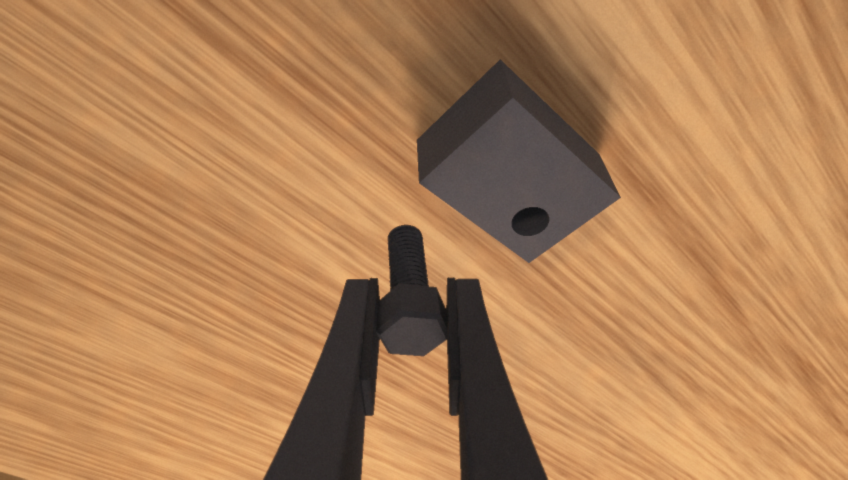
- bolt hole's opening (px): (530, 221)
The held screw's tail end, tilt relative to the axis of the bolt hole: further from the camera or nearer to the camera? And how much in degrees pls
0.5 degrees further
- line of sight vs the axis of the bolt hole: 41.6 degrees
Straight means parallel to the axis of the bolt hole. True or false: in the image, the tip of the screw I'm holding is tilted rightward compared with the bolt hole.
False
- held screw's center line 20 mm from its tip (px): (409, 289)
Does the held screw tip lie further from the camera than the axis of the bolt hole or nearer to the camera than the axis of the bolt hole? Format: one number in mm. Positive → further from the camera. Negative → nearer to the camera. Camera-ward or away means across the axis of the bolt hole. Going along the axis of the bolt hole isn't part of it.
-8.0
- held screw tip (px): (405, 237)
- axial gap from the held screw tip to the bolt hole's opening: 7.7 mm
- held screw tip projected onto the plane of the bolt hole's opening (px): (404, 219)
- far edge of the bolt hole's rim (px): (531, 235)
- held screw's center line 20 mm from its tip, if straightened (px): (406, 289)
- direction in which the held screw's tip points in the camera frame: [-0.08, -0.66, 0.74]
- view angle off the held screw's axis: 41.4 degrees
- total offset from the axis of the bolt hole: 36.7 mm
